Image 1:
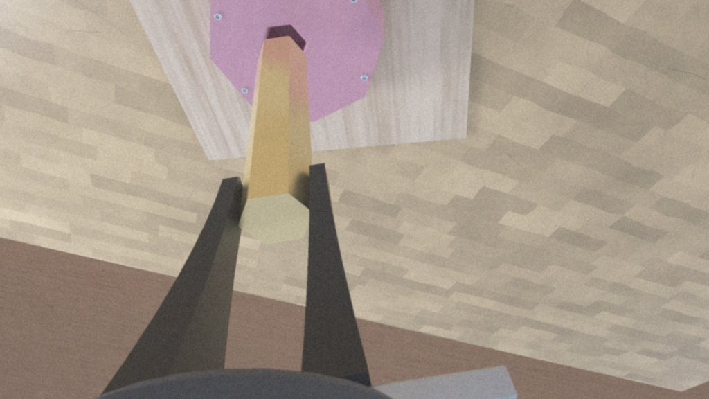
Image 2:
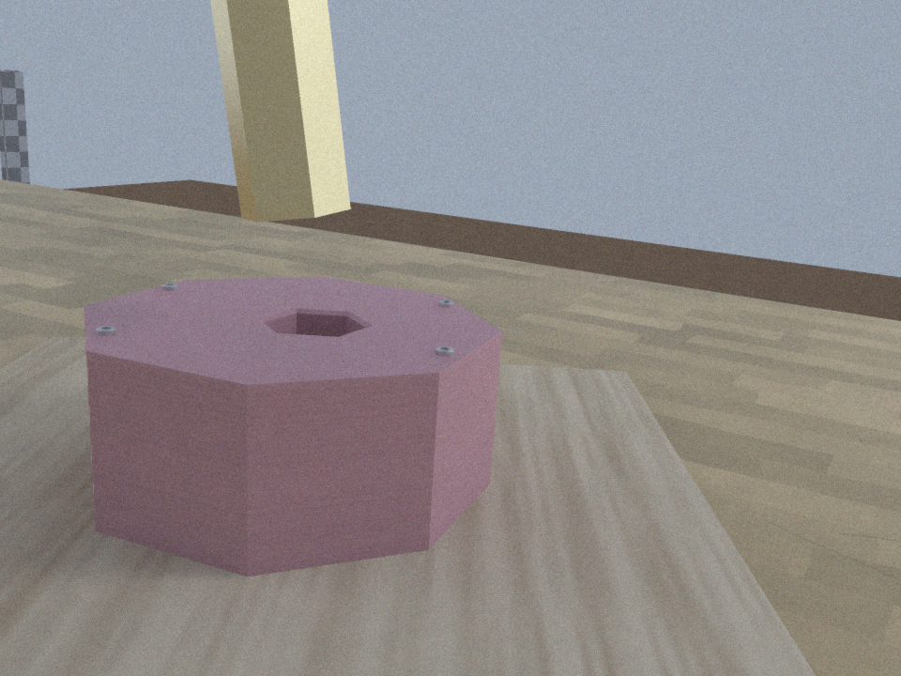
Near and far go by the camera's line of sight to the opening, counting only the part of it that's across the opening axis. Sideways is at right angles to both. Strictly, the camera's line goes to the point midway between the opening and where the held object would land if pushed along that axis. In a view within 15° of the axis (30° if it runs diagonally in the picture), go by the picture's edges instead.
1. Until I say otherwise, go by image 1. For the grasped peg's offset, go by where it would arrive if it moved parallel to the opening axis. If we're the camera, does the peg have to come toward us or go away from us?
away from us

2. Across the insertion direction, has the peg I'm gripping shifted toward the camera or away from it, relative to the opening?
It has shifted toward the camera.

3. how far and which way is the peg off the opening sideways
0.8 mm right

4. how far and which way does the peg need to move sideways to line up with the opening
0.8 mm left

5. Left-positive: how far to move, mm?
0.8 mm

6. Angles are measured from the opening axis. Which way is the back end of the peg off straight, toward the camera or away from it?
Toward the camera, by 4°.

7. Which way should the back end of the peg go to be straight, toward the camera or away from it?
Away from the camera, by 4°.

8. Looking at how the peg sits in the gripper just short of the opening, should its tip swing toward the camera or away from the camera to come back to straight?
Its tip should swing 4° toward the camera.

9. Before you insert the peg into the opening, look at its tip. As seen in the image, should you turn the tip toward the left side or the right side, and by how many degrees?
The right side, 7 degrees

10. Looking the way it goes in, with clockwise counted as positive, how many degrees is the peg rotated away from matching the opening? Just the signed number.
+2

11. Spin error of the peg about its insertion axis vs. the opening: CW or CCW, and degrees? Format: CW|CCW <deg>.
CW 2
